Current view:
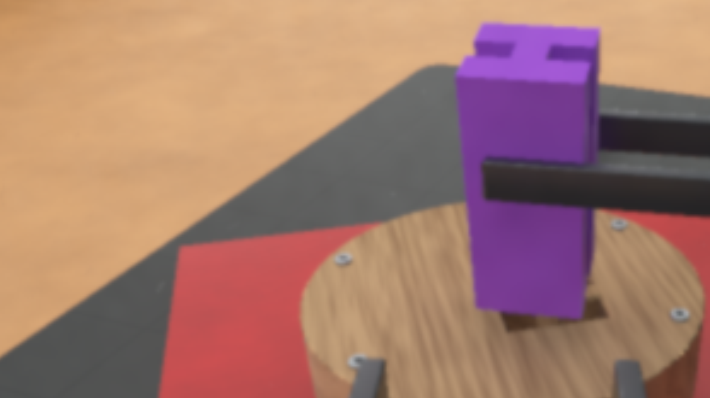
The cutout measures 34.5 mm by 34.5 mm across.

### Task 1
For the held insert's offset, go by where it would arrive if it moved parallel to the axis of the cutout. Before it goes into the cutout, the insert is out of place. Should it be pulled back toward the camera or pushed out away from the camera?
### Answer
Pushed out
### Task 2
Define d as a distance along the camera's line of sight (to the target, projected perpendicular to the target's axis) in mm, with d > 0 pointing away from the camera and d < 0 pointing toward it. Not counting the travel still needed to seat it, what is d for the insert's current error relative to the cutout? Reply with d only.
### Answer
-8.8
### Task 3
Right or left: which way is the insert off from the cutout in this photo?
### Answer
It's off to the left.
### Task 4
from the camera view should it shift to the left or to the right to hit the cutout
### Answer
to the right
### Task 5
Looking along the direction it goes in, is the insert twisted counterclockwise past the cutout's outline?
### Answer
No.
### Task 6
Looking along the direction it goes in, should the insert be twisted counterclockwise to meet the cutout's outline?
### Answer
Yes.
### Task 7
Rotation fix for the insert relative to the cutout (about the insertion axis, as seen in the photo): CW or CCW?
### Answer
CCW
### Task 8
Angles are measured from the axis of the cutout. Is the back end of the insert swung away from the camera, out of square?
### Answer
No
